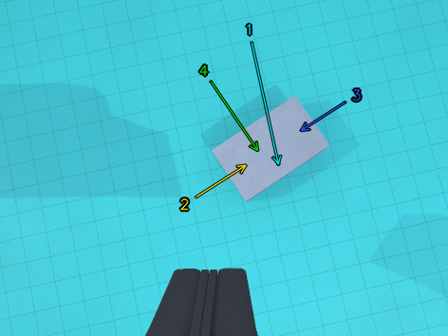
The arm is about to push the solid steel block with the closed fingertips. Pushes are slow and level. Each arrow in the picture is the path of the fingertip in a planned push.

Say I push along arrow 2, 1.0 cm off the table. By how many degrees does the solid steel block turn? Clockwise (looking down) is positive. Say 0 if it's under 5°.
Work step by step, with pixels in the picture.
The push goes from [196, 197] to [245, 165].
In the picture, it goes mostly right.
The center of mass is at [269, 150].
The push's line passes through the center of mass.
Pushing right, through the center of mass, slides it with almost no turn.
Answer: 0
